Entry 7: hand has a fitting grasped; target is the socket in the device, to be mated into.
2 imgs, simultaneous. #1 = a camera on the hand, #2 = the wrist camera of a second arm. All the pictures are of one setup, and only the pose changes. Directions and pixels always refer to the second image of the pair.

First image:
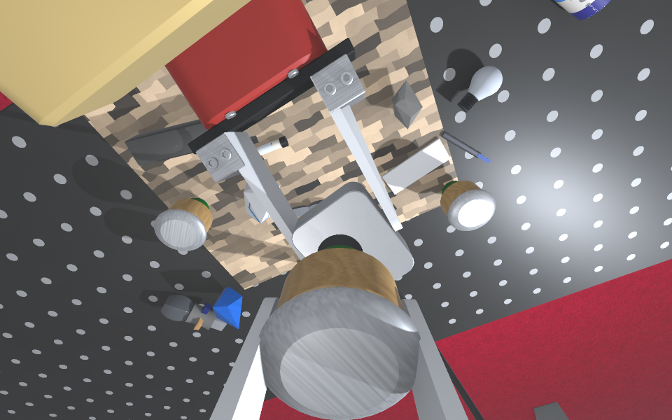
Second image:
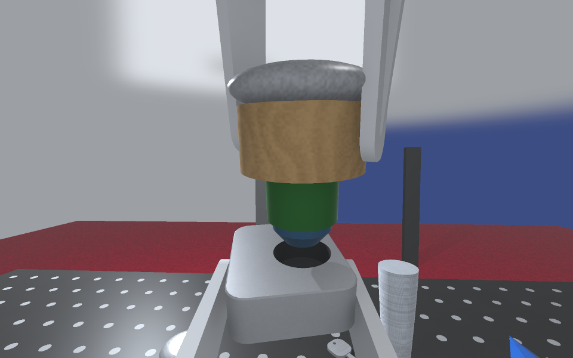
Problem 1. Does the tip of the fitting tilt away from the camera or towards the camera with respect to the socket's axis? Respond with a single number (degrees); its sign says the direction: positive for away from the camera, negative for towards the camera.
0

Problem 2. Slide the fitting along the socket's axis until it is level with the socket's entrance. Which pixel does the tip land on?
[302, 251]

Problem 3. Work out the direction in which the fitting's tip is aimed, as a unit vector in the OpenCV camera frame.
[0.01, 0.97, 0.23]

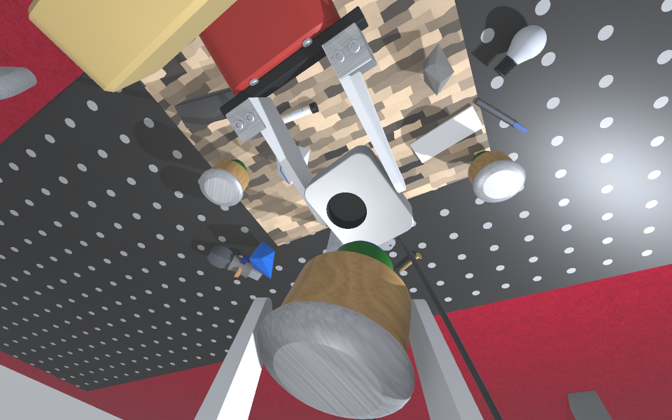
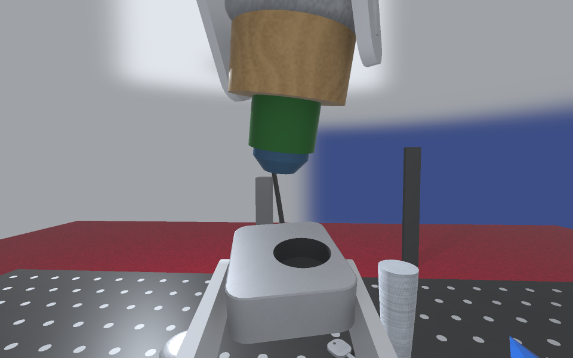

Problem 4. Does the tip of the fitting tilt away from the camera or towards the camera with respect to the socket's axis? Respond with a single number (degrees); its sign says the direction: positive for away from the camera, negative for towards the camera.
1

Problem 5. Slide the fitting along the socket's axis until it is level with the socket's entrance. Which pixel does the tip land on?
[280, 237]

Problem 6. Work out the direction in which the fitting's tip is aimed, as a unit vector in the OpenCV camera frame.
[-0.11, 0.96, 0.25]

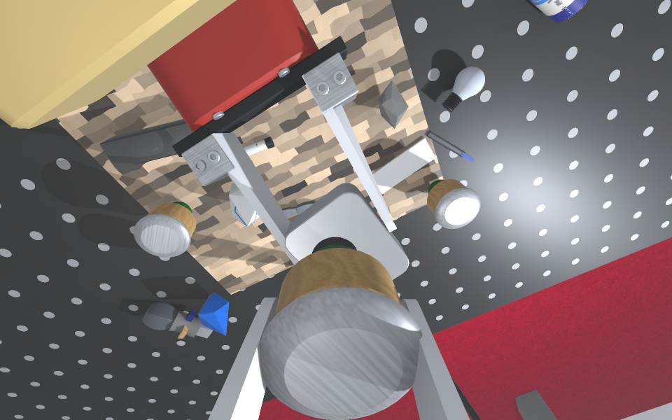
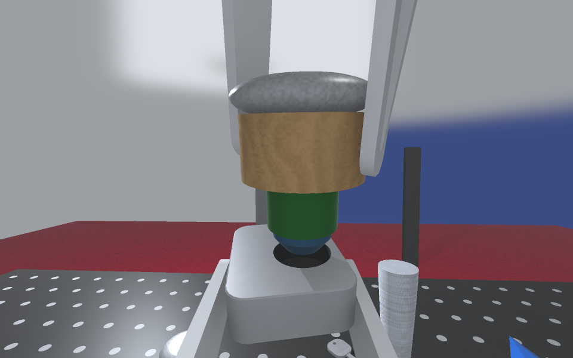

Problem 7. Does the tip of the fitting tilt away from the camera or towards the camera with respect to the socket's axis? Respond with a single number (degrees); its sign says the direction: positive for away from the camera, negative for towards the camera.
0

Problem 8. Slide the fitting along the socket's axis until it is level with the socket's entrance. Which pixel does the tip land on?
[302, 251]

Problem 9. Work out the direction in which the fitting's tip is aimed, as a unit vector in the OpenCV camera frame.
[0.01, 0.97, 0.23]

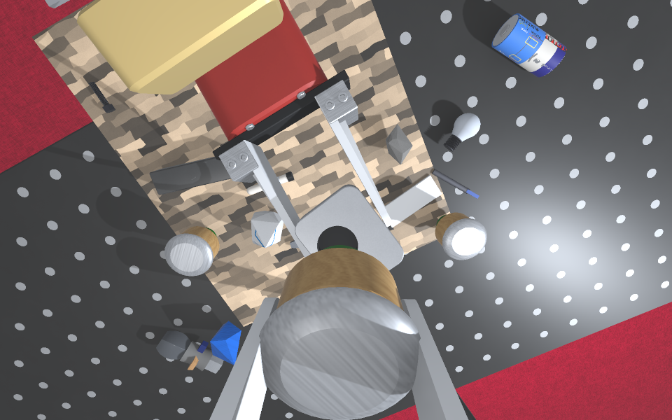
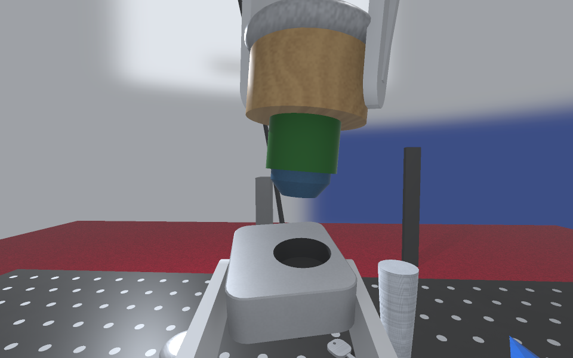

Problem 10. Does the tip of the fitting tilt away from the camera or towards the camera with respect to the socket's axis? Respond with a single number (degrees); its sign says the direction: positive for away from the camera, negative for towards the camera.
-11

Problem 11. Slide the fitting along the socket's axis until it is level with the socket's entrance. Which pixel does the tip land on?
[299, 249]

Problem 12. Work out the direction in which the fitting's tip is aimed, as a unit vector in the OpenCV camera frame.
[-0.08, 1.00, 0.04]

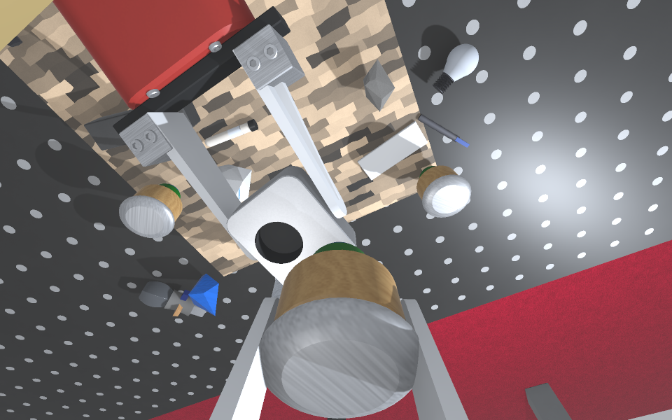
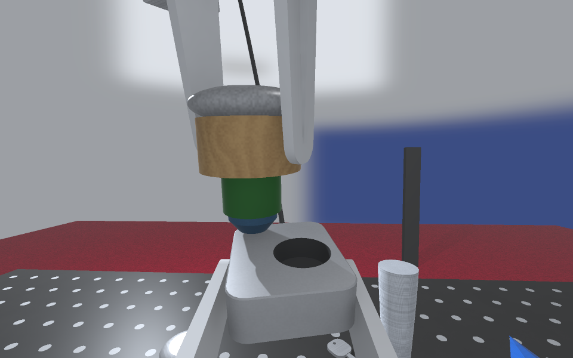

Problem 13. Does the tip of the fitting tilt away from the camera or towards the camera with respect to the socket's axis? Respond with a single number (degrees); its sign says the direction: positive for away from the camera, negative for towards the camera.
-2

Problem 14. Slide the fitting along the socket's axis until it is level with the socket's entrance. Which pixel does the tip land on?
[253, 231]

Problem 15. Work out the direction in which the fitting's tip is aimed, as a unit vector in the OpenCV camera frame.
[0.01, 0.98, 0.19]

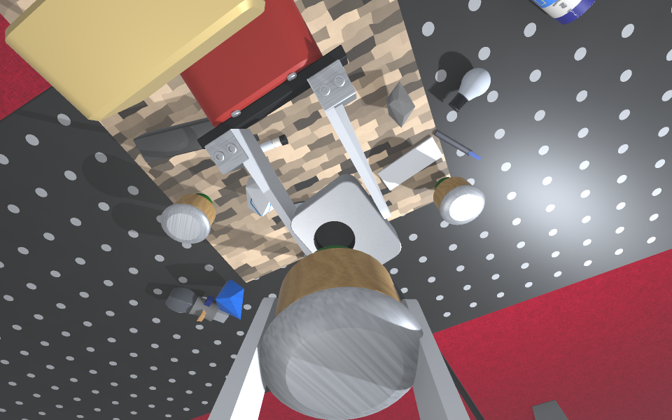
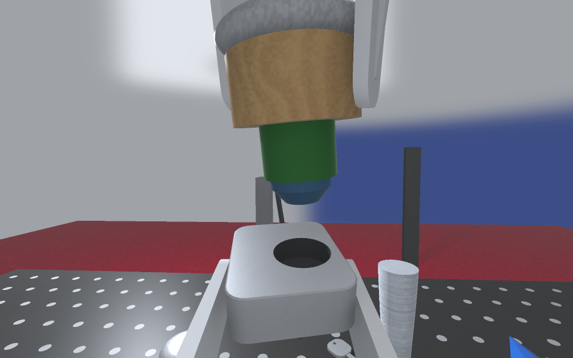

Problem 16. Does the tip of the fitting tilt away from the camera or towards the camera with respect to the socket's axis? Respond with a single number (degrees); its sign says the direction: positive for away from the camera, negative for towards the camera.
-2

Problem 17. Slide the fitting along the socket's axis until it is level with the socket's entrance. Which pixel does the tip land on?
[302, 251]

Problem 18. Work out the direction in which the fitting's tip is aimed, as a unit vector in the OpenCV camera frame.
[0.08, 0.98, 0.19]
